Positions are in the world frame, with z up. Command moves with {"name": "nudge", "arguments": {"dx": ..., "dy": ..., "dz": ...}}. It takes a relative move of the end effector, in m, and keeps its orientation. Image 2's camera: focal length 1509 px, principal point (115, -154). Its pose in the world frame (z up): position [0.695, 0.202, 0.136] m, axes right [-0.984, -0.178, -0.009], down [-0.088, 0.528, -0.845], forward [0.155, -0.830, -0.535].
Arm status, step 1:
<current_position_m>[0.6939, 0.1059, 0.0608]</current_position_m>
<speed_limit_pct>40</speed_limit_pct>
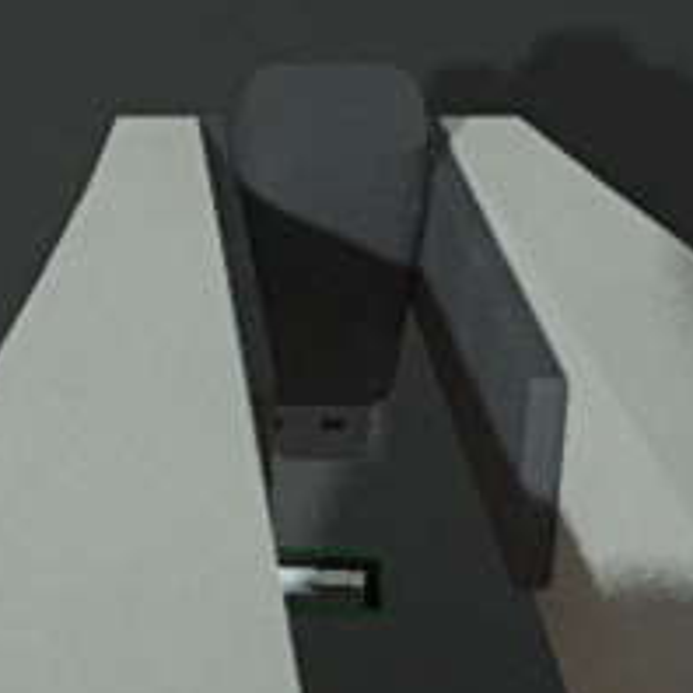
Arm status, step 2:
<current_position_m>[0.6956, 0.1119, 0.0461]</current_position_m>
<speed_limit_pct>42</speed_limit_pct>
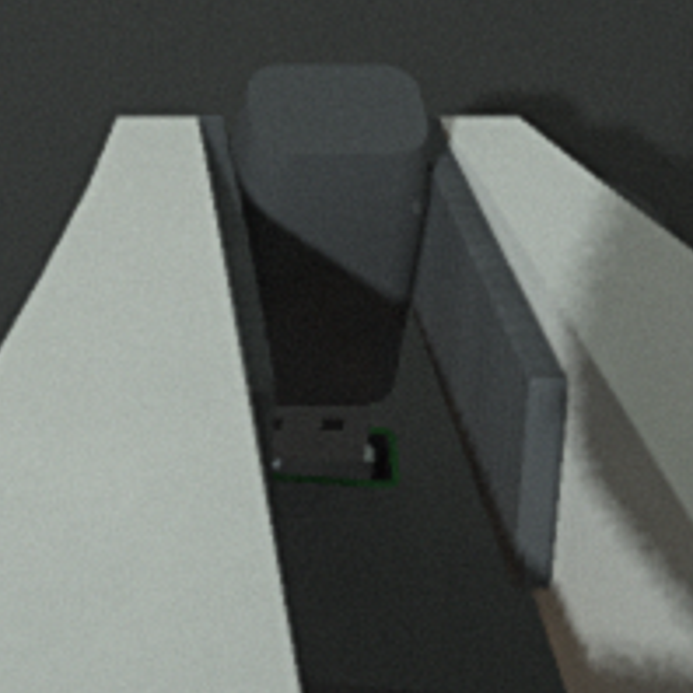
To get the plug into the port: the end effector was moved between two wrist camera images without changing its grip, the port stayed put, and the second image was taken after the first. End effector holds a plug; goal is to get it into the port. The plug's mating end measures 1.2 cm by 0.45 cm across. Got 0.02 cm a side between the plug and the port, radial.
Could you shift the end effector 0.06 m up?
{"name": "nudge", "arguments": {"dx": 0.0000, "dy": 0.0000, "dz": 0.0600}}
